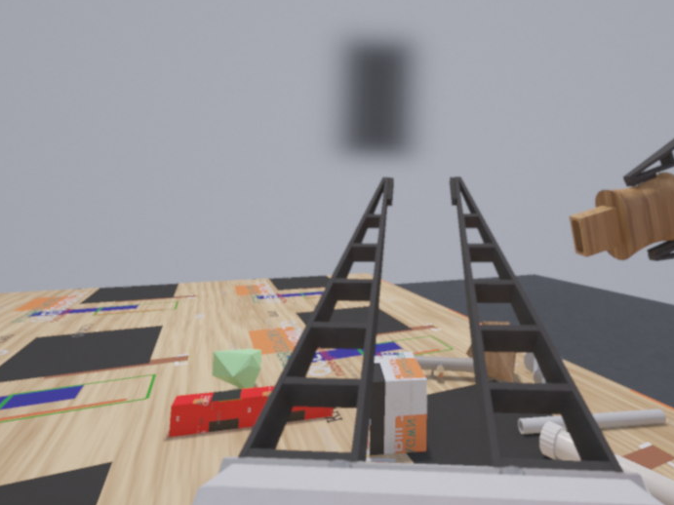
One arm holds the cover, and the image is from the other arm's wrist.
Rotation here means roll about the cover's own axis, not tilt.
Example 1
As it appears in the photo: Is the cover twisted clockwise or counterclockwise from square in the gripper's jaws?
Clockwise
